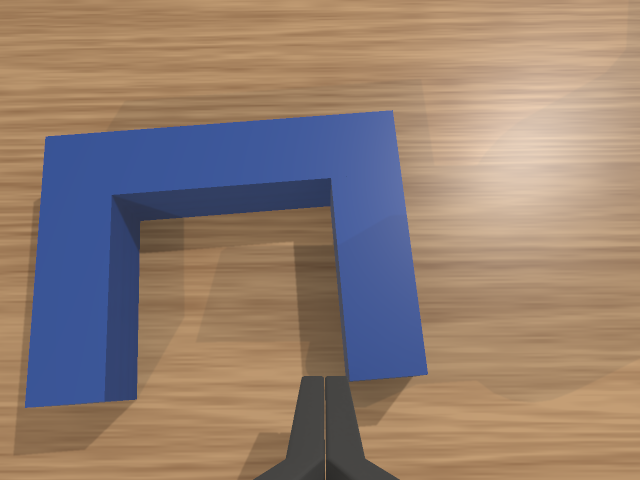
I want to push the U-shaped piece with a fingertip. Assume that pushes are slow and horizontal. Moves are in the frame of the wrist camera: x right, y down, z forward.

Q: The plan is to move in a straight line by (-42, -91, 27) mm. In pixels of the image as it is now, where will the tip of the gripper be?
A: (173, 57)

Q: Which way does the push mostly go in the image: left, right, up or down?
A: up

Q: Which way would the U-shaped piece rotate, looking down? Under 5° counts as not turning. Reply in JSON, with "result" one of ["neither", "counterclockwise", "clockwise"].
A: {"result": "counterclockwise"}
